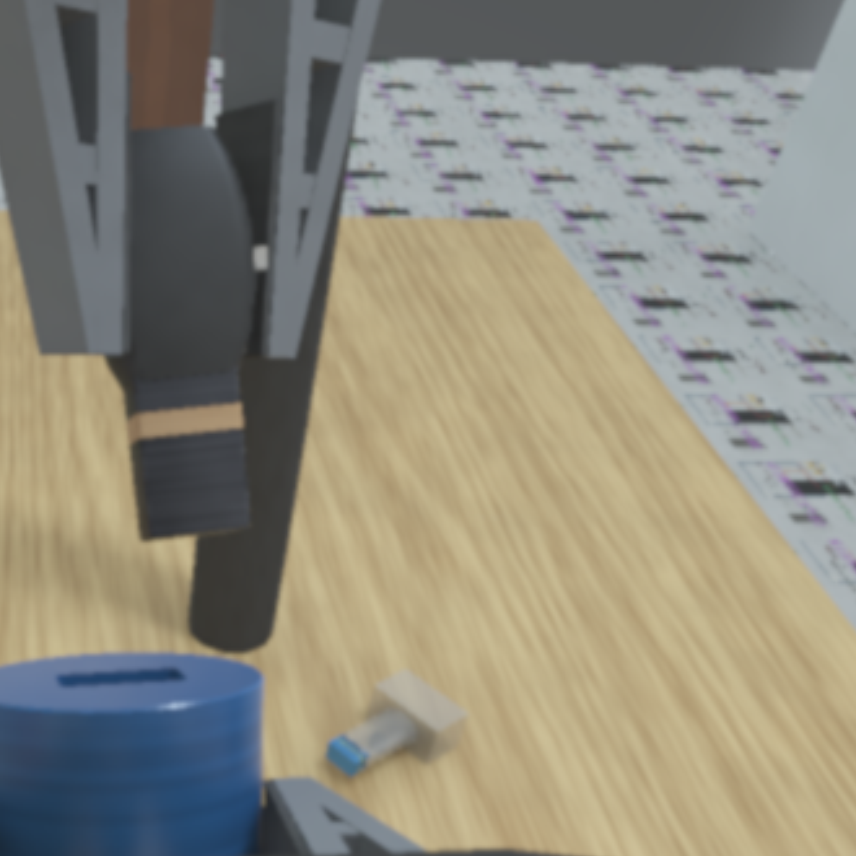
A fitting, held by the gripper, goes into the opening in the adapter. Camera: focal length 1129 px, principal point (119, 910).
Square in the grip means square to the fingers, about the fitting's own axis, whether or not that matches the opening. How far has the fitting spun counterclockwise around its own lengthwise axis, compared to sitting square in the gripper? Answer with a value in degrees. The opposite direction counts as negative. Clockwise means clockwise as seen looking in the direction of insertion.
-23

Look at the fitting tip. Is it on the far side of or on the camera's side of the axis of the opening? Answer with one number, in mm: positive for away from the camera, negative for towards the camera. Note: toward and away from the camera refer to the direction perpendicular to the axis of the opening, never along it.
22.0

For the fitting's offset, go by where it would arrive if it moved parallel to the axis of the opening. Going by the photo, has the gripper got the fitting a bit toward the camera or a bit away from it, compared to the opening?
A bit away from the camera, 22.0 mm.

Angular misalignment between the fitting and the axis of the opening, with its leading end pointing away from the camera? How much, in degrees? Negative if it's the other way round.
-7

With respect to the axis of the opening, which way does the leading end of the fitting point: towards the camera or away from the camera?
towards

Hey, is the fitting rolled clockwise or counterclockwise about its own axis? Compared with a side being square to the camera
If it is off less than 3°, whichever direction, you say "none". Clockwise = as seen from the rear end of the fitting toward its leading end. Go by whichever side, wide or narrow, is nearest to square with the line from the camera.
counterclockwise
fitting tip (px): (194, 535)
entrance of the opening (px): (120, 677)
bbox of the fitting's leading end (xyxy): [141, 527, 249, 542]
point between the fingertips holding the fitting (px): (170, 356)
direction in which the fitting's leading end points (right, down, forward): [0.12, 0.96, 0.26]
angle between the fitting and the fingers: 12°
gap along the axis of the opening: 13.7 mm
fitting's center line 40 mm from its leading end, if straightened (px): (191, 167)
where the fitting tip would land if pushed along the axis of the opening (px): (195, 643)
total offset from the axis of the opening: 23.9 mm
